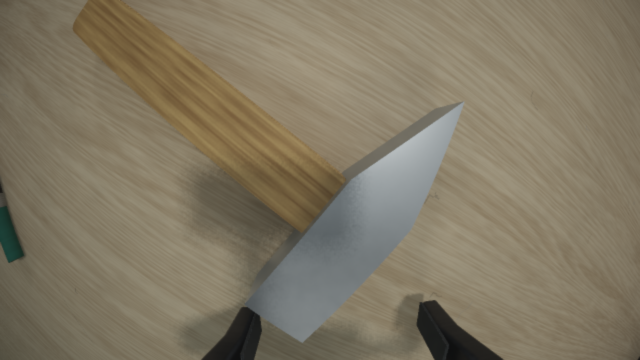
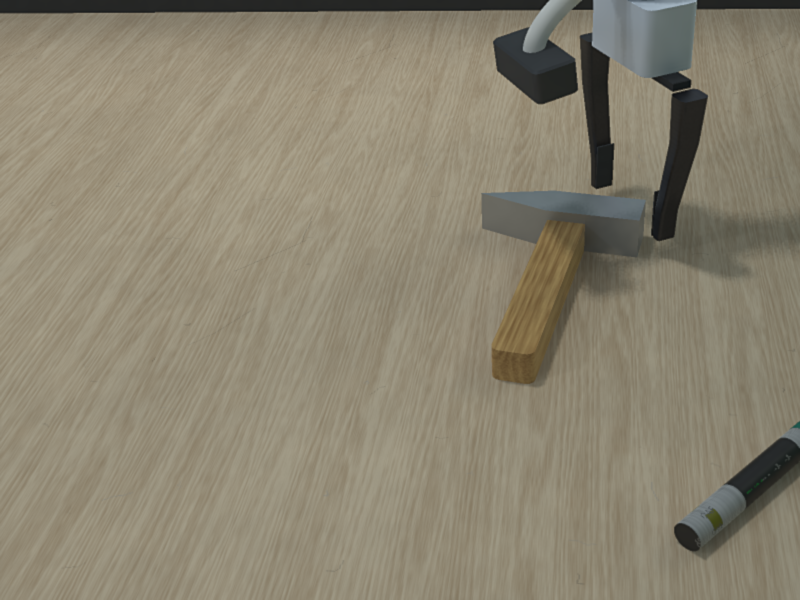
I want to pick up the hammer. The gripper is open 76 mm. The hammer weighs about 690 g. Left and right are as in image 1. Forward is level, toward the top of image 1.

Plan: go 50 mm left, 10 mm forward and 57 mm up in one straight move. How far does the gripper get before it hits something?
All the way
